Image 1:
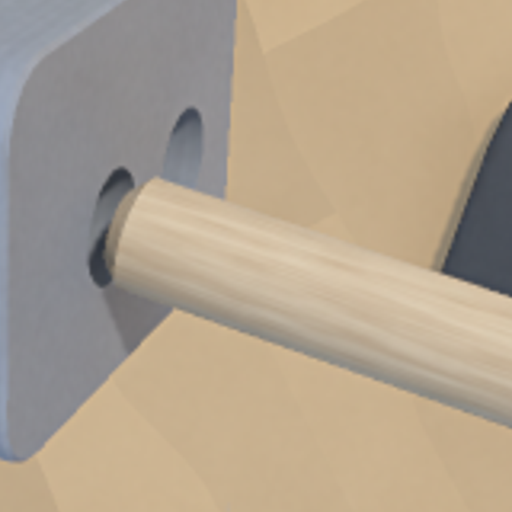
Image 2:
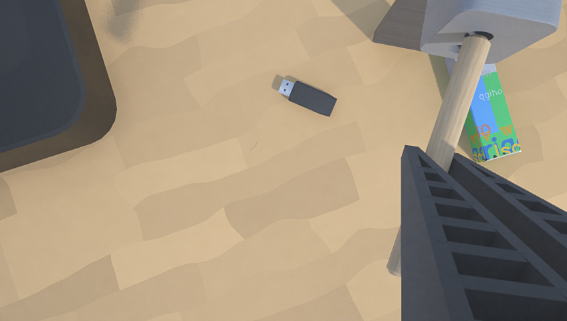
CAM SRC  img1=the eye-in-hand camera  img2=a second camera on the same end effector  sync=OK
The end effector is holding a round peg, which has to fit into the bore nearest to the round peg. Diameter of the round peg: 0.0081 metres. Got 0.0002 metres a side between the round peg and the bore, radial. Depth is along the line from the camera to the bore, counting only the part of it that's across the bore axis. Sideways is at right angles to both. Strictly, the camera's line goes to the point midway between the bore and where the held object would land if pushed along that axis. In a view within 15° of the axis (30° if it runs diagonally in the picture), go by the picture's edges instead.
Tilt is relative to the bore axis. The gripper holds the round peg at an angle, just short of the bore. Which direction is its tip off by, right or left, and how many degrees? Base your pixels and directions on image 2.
Right, 8.8 degrees
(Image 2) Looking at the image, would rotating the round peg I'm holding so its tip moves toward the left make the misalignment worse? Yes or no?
No
